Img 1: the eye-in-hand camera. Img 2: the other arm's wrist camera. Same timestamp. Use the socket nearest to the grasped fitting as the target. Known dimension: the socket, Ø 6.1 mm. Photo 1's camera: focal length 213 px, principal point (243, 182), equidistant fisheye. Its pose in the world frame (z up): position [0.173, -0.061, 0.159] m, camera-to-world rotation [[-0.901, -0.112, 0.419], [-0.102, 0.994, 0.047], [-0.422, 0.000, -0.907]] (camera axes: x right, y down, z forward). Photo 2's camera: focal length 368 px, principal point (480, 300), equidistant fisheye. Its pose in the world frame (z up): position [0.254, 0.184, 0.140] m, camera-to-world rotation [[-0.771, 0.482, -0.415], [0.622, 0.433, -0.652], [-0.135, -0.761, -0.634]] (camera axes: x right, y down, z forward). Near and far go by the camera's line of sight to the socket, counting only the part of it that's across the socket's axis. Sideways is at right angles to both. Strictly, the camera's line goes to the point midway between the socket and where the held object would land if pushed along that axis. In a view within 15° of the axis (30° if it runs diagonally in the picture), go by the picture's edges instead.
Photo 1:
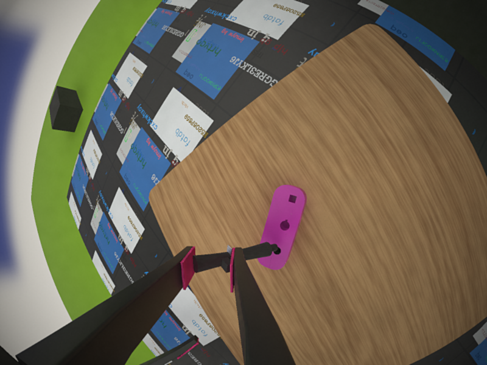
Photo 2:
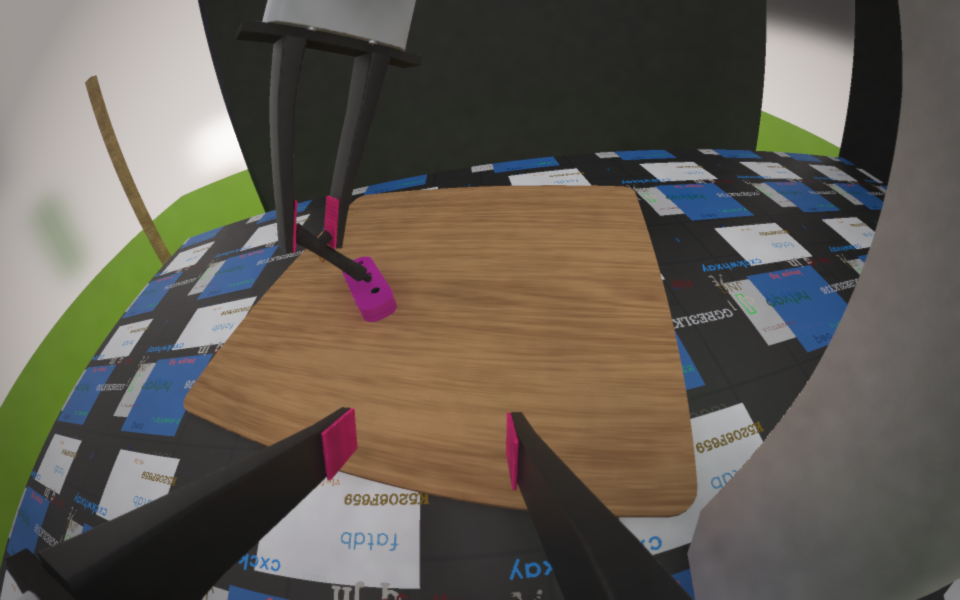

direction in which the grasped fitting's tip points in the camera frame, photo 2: [0.47, 0.38, 0.79]
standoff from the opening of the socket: 6.3 mm
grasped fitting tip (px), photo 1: (275, 247)
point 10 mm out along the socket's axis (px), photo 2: (370, 277)
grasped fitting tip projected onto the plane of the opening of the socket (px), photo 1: (278, 244)
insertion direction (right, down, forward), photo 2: [0.13, 0.76, 0.63]
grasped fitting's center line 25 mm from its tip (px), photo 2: (340, 261)

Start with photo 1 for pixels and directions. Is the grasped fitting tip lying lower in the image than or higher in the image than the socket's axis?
higher

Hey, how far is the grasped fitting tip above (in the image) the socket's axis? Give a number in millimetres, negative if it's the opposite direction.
4.9
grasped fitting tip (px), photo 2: (369, 279)
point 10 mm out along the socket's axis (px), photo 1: (273, 254)
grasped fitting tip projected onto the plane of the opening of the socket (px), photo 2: (372, 287)
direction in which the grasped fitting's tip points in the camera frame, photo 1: [0.83, 0.00, 0.56]
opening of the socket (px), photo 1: (277, 250)
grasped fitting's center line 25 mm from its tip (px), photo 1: (246, 253)

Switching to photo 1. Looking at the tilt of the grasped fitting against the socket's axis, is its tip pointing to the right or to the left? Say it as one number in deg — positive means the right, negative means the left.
31

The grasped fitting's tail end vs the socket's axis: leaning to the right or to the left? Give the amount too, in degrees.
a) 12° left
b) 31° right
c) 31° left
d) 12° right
c
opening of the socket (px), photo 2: (375, 290)
